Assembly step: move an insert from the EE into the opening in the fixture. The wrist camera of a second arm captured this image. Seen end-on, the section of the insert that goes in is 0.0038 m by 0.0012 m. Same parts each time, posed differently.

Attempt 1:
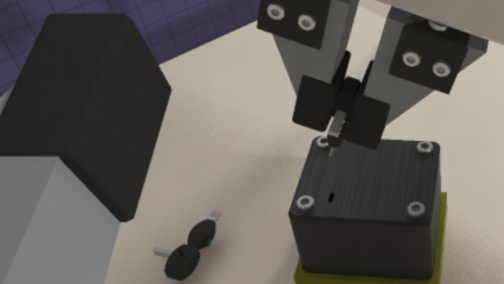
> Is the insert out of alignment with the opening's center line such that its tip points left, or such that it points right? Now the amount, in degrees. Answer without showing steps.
Left, 16 deg
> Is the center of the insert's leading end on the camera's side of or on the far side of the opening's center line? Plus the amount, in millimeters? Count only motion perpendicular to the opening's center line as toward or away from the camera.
Far side, 0.6 mm
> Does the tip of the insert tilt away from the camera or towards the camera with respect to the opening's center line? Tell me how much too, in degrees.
Away, 7 deg
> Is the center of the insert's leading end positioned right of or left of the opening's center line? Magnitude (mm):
Right, 2.8 mm

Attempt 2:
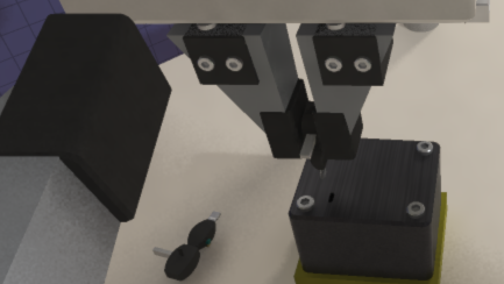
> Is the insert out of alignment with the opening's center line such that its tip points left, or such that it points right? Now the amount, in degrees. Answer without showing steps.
Left, 1 deg
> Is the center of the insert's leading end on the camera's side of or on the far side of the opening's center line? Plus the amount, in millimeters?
Far side, 5.1 mm
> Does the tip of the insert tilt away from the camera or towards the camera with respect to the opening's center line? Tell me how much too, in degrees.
Away, 1 deg
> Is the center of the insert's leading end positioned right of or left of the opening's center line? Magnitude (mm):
Left, 1.1 mm

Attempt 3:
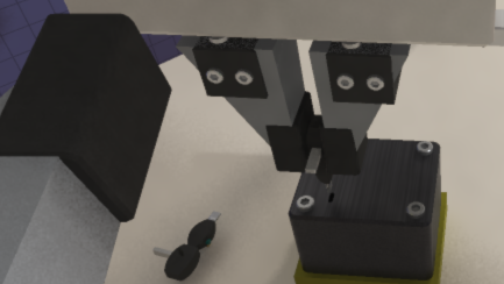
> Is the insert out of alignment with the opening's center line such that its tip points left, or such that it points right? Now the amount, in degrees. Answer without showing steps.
0 deg
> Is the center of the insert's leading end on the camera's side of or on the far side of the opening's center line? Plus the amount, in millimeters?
0.0 mm
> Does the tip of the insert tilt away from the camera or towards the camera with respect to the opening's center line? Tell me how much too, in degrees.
0 deg
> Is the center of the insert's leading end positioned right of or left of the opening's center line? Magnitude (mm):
0.0 mm

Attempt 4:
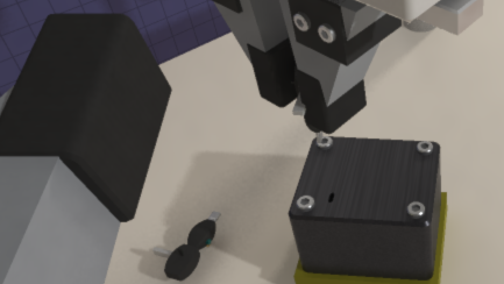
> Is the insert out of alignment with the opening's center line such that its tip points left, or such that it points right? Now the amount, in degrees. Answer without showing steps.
0 deg
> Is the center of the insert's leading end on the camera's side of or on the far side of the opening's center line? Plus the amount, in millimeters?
0.0 mm
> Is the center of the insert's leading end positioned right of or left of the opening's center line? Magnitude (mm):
0.0 mm
